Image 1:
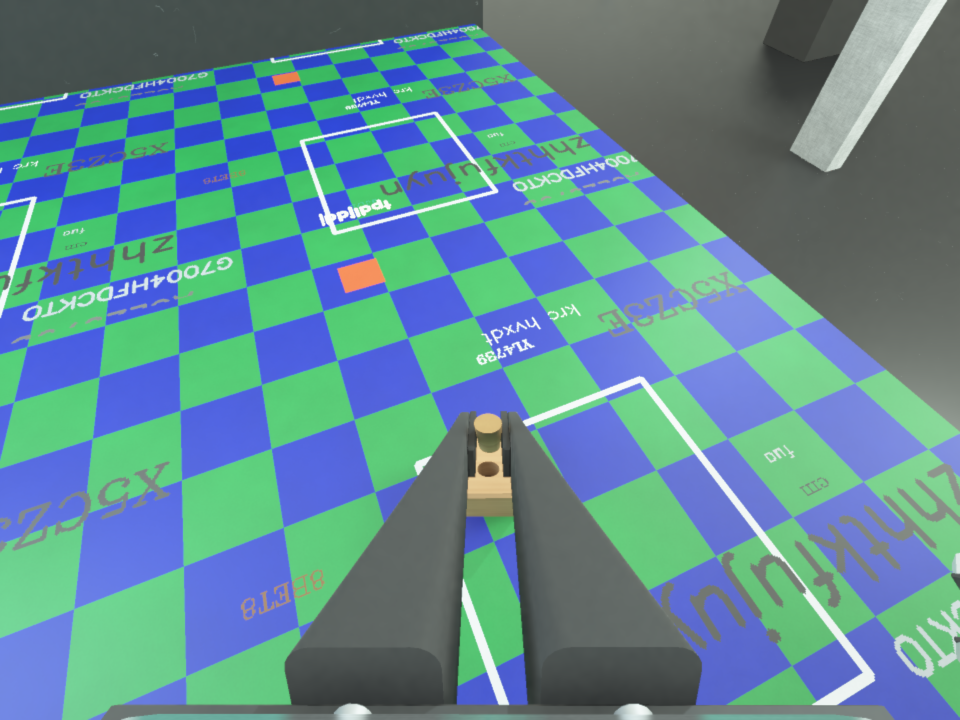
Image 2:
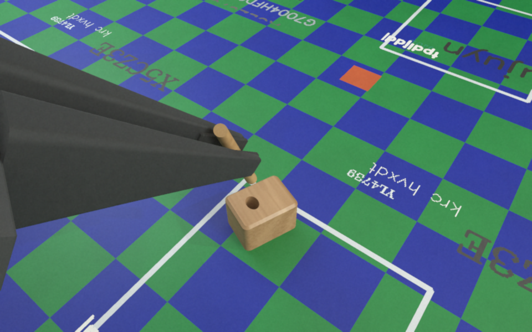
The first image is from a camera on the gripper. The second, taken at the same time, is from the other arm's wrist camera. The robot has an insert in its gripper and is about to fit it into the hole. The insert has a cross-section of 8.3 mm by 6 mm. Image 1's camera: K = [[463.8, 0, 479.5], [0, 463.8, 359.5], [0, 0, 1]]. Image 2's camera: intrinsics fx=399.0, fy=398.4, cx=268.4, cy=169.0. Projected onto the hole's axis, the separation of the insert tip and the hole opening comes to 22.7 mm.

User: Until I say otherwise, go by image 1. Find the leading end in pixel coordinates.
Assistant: (489, 445)

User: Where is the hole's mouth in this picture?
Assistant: (488, 469)

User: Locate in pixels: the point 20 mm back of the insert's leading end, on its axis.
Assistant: (488, 435)

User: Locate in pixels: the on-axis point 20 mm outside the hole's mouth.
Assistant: (488, 447)

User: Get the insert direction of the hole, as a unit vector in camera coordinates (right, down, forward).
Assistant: [0.02, 0.61, 0.79]

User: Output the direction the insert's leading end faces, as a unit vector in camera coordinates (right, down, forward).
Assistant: [0.03, 0.33, 0.94]

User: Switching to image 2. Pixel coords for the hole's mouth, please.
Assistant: (252, 202)

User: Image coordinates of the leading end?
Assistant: (250, 177)

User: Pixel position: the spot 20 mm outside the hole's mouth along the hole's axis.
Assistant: (250, 180)

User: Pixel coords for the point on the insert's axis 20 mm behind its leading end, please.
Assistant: (237, 156)

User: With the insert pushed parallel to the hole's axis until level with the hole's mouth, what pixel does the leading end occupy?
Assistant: (252, 203)

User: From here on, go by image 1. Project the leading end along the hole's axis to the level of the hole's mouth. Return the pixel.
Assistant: (489, 470)

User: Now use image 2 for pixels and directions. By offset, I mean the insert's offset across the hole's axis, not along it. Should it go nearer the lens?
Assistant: No

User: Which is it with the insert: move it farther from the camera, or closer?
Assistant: Move it farther from the camera, 0.8 mm.

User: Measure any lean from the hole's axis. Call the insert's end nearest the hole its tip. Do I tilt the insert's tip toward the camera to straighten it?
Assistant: Yes.
